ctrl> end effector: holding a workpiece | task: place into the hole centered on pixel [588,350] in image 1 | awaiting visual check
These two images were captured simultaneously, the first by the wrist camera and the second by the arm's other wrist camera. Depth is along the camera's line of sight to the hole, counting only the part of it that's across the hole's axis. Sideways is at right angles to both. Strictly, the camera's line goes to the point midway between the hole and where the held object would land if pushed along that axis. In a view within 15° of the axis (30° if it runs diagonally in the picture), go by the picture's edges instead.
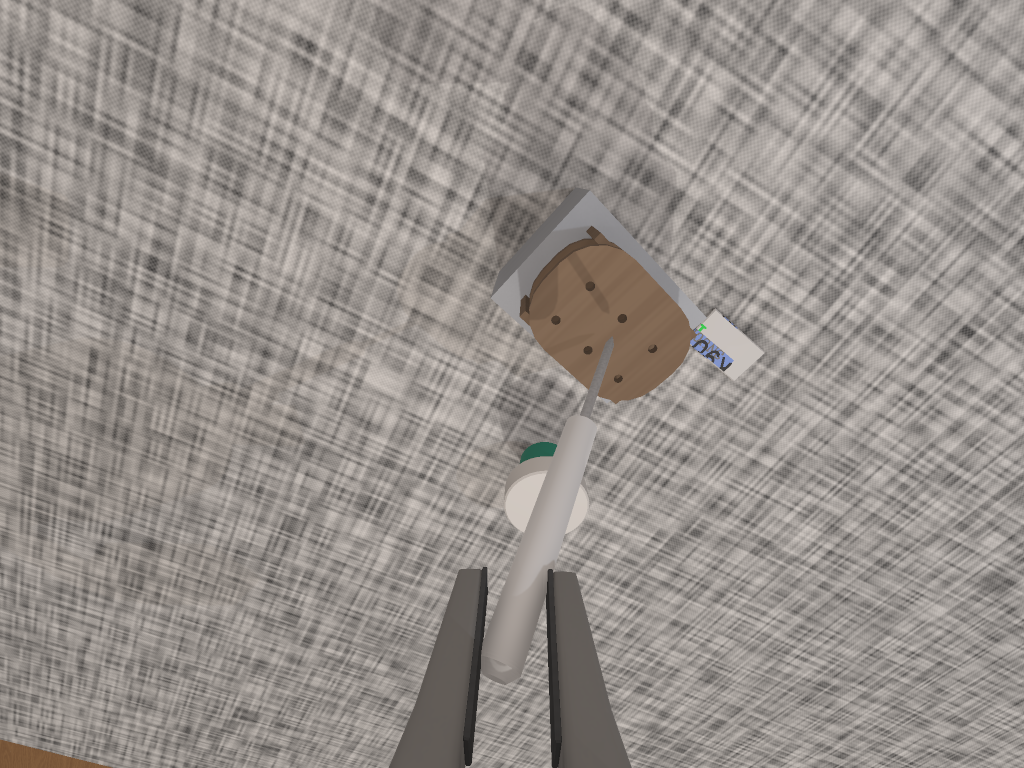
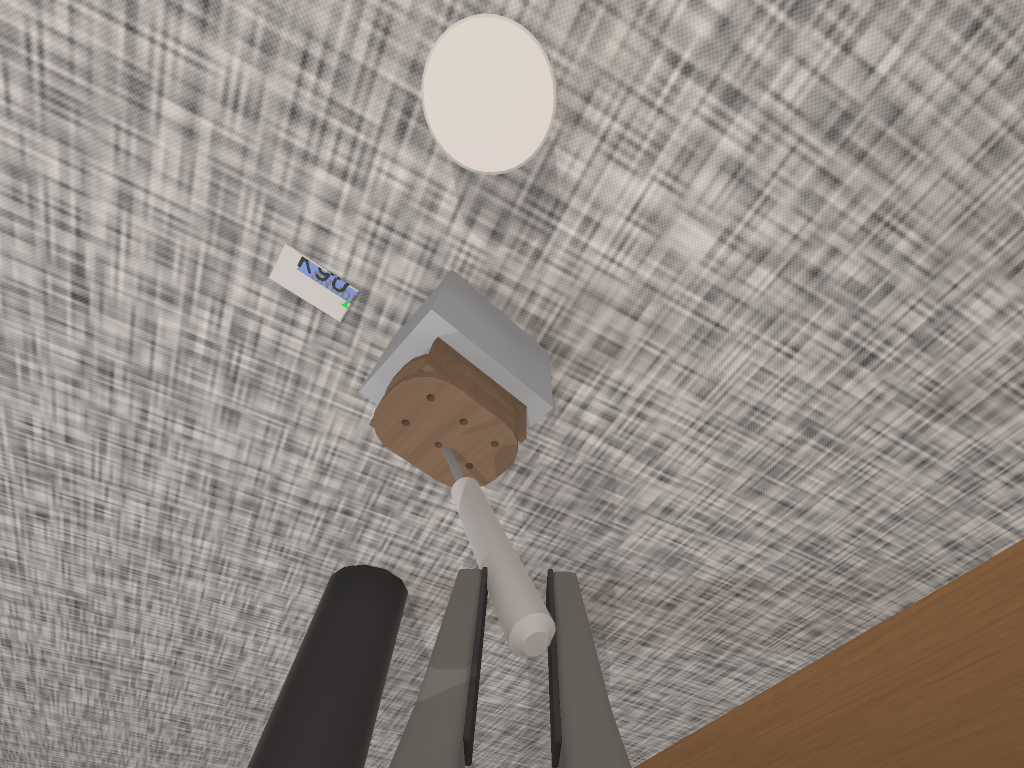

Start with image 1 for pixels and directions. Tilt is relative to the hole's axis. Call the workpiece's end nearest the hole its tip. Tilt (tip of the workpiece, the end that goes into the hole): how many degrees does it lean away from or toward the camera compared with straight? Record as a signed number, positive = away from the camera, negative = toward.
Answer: -9.7°
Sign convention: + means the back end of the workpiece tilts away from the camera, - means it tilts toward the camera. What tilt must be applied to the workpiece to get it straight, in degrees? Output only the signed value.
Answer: -9.7
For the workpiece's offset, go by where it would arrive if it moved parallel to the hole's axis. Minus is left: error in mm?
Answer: 9 mm
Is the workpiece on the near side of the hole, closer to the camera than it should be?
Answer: Yes
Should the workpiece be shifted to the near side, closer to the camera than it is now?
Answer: No
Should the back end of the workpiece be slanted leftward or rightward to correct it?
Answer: It should be slanted rightward.
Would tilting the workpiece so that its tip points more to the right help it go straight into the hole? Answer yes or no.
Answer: no
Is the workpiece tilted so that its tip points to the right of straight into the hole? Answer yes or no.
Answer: yes
